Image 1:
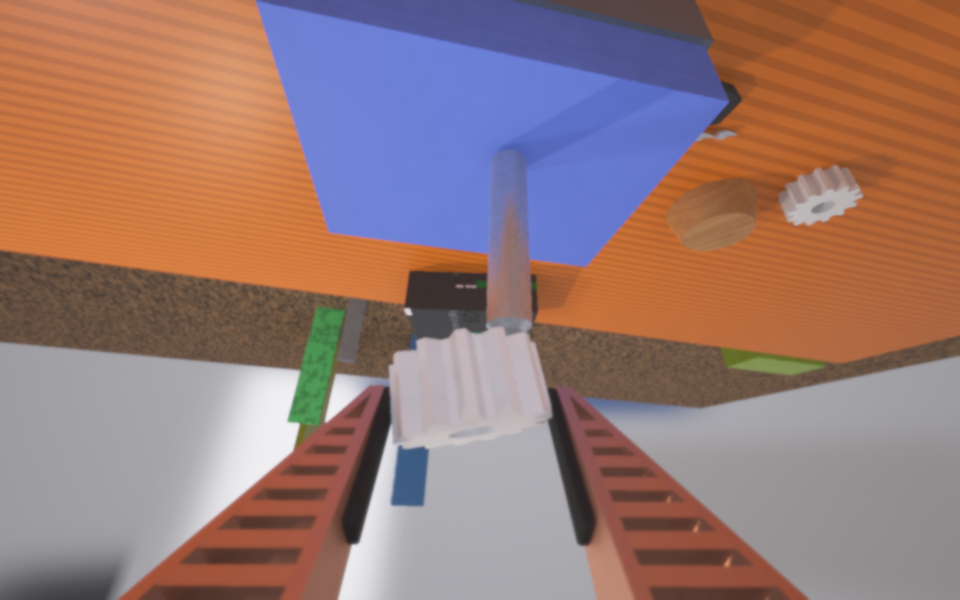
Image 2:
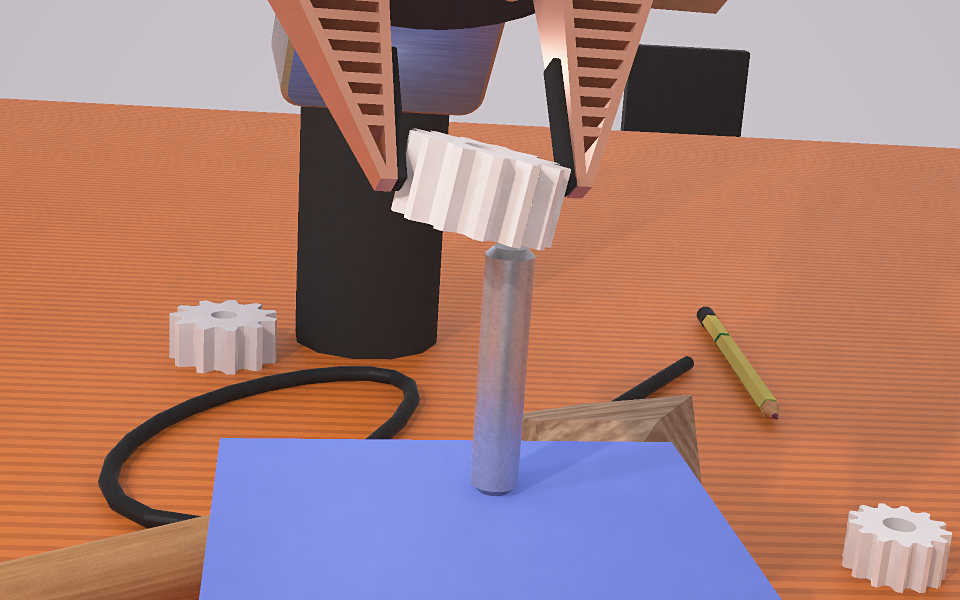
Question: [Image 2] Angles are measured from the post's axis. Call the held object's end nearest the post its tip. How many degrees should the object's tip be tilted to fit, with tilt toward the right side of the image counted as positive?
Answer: 10°
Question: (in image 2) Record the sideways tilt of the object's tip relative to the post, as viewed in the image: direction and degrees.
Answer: Left, 10°
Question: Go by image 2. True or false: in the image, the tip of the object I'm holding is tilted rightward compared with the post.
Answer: False
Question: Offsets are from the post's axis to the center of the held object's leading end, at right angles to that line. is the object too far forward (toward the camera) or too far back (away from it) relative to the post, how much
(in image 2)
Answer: too far forward, 6.7 mm
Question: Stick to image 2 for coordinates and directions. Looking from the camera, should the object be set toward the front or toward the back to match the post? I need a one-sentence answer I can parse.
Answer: It should be set toward the back.
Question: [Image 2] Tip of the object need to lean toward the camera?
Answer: No
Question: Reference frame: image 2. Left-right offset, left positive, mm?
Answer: 8.2 mm
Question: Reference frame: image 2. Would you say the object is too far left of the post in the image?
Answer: Yes
